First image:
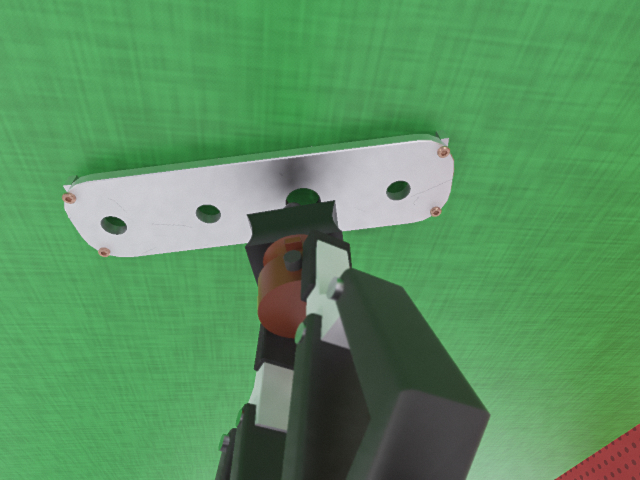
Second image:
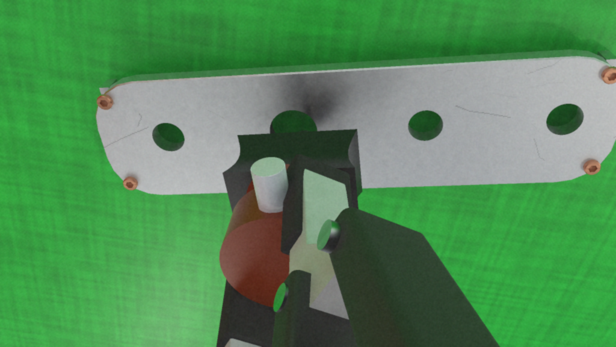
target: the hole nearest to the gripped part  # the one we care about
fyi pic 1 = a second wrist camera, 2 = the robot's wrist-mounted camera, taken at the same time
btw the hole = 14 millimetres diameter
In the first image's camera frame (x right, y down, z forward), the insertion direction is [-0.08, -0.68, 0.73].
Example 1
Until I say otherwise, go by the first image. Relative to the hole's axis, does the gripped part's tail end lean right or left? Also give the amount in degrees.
right, 1.5°
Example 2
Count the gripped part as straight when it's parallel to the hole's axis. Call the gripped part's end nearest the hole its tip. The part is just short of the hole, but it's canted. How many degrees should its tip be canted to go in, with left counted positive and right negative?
-1.5°
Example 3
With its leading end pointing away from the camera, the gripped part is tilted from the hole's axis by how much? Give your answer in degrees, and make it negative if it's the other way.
2.2
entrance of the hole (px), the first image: x=303, y=202
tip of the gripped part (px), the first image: x=293, y=209
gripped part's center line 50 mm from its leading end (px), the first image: x=302, y=310
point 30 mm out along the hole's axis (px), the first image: x=307, y=256
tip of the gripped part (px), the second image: x=305, y=140
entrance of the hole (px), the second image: x=293, y=131
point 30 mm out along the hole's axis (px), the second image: x=281, y=190
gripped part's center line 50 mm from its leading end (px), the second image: x=280, y=265
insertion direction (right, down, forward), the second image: [0.08, -0.54, 0.84]
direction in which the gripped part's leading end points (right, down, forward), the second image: [0.10, -0.57, 0.82]
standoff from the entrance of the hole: 5 mm
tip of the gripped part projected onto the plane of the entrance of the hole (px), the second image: x=307, y=132
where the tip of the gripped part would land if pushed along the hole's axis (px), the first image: x=293, y=202
